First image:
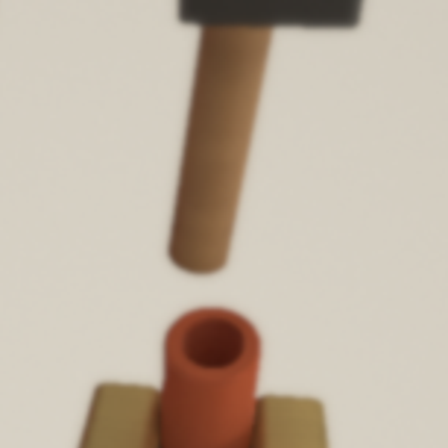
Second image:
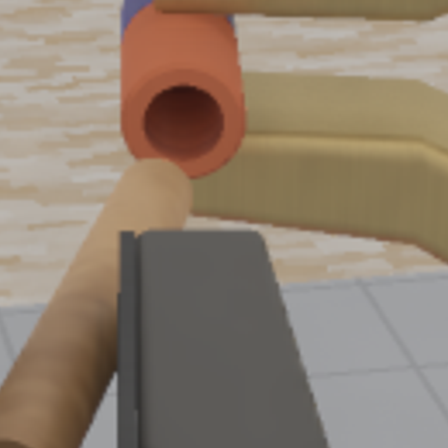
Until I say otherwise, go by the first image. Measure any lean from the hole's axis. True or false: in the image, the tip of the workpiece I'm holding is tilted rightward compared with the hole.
False
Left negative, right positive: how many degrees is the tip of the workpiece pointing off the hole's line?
-5.0°
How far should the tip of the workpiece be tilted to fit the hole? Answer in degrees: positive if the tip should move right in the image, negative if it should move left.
+5.0°
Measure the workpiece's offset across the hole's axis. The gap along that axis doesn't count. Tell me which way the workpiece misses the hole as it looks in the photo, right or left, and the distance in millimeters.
Left, 2 millimeters
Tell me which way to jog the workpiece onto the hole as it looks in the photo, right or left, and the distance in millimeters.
Right, 2 millimeters
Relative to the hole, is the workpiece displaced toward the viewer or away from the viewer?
Away from the viewer
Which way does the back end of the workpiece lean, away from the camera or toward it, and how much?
Away from the camera, 9.2 degrees.
